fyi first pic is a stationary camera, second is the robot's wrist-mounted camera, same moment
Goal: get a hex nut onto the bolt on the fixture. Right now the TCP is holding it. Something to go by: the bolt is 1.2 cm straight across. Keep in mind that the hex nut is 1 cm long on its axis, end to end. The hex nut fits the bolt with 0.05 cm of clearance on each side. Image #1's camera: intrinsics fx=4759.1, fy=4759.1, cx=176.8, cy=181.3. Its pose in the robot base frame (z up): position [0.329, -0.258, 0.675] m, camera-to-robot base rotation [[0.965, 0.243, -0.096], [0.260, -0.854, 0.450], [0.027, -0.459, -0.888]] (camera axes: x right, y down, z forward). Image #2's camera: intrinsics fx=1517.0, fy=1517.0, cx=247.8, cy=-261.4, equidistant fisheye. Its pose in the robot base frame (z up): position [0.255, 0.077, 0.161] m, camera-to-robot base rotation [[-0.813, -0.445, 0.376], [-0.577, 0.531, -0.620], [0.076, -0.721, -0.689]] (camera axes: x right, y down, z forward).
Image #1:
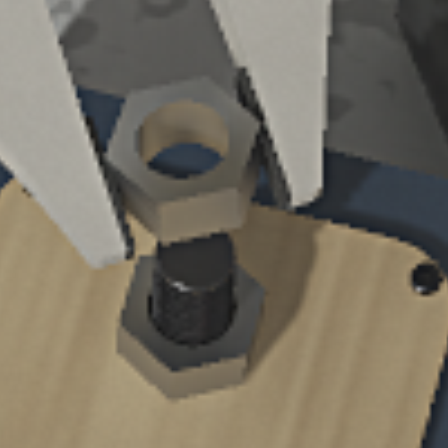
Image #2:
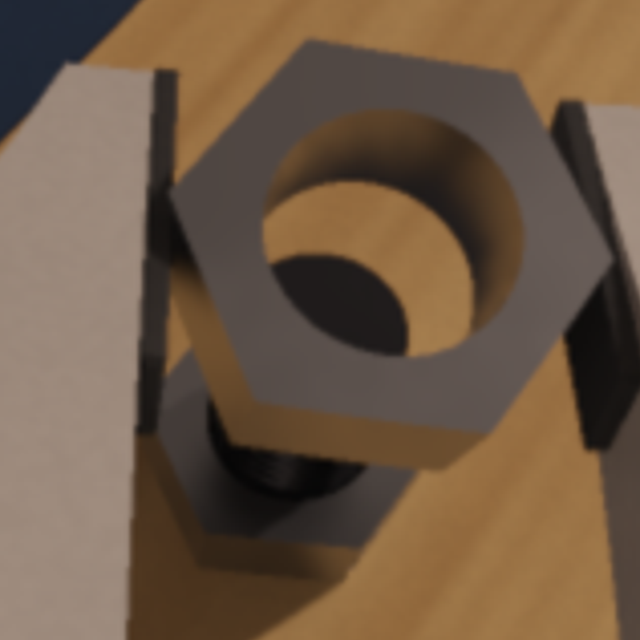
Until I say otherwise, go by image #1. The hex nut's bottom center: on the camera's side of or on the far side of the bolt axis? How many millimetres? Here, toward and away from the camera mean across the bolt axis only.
4 mm to the far side
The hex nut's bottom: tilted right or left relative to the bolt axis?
right
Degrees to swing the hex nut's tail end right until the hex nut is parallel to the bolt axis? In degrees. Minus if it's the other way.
5
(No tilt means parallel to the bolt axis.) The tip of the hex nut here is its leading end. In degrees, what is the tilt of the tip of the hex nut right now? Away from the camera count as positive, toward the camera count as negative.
-7°
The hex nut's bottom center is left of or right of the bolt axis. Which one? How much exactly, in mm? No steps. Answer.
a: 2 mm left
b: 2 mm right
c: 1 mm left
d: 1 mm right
a
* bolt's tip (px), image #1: (195, 253)
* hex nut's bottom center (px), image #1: (187, 181)
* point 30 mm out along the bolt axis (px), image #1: (202, 155)
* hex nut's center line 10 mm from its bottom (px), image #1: (182, 140)
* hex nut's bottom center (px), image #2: (357, 291)
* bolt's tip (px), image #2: (321, 328)
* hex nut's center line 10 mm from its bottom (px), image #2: (394, 230)
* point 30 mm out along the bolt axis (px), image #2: (394, 72)
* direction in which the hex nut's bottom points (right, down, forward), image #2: [-0.12, 0.61, 0.78]
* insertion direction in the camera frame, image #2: [-0.08, 0.72, 0.69]
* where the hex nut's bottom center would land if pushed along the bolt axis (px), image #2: (325, 389)
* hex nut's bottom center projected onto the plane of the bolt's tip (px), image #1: (184, 228)
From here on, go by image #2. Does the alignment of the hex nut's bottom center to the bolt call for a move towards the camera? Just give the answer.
no
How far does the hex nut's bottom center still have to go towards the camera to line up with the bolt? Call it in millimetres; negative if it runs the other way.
-4
